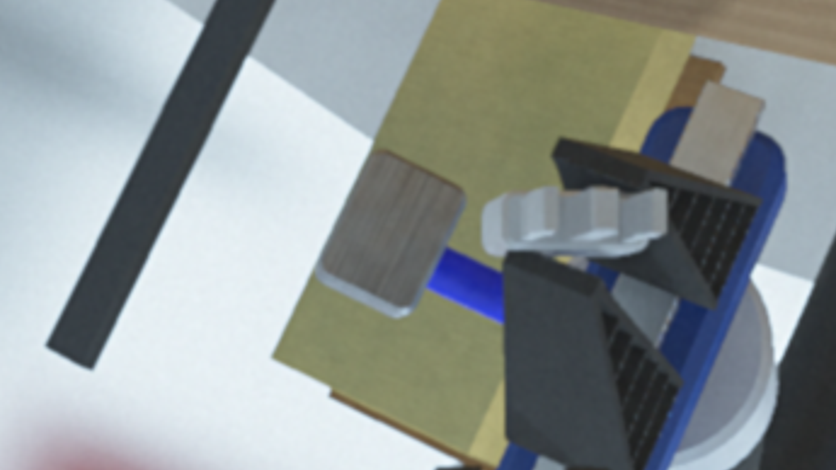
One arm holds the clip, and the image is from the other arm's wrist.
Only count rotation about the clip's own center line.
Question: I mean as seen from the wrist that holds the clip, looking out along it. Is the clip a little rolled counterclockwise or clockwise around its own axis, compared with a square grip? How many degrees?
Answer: Clockwise, 25°

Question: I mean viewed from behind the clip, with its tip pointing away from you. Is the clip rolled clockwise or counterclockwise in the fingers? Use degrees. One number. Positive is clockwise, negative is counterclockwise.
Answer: 25
